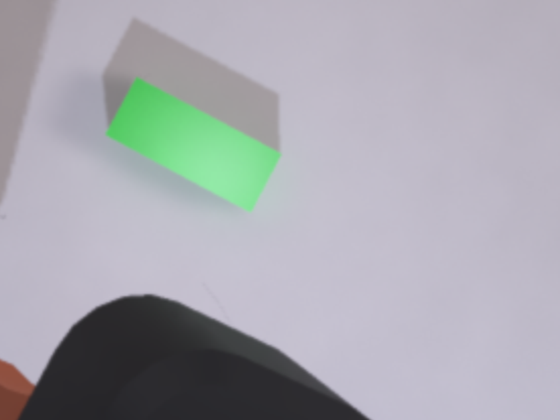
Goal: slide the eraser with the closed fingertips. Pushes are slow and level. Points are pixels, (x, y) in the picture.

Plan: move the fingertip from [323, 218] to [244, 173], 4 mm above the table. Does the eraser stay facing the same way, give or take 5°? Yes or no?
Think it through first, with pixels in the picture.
In the picture, it goes mostly left.
The center of mass is at [193, 145].
The push's line passes through the center of mass.
Pushing left, through the center of mass, slides it with almost no turn.
Answer: Yes
